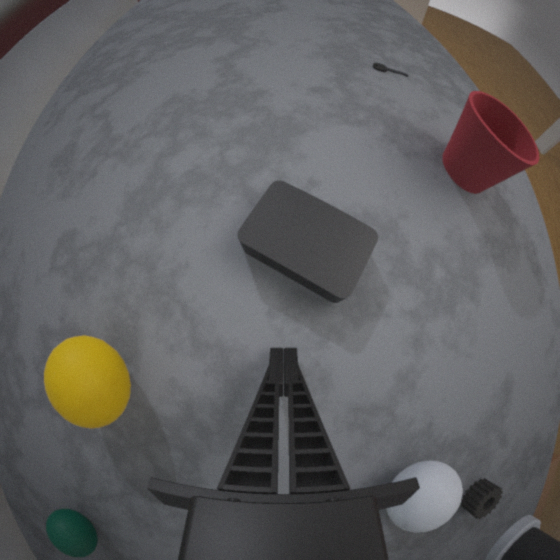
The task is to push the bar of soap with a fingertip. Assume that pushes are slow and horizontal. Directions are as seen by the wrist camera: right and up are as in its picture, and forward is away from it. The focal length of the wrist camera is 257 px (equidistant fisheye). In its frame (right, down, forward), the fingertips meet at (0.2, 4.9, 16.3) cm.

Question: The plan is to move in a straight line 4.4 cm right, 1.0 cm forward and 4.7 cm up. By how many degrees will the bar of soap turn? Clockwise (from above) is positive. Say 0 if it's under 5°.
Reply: -22

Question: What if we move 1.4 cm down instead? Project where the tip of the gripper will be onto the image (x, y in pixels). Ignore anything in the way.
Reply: (283, 374)

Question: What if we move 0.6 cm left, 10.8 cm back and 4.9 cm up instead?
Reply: (263, 279)
